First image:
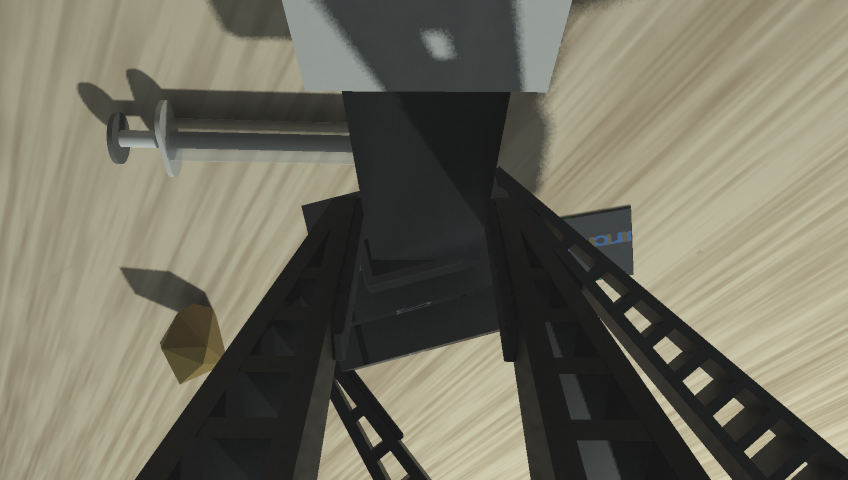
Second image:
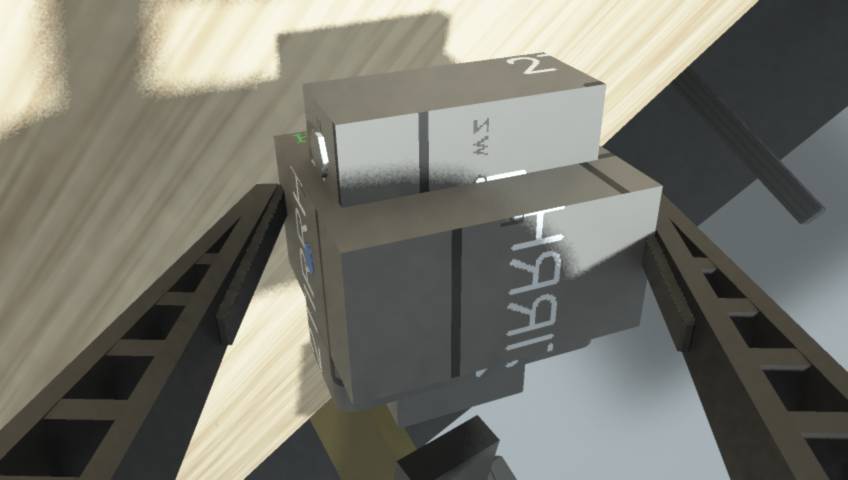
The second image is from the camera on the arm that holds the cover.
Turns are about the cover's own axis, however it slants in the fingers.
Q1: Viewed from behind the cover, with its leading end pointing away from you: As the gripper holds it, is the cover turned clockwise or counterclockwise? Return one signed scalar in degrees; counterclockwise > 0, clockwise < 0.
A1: +24

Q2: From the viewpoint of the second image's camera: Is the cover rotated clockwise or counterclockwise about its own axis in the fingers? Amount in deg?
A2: counterclockwise, 24°
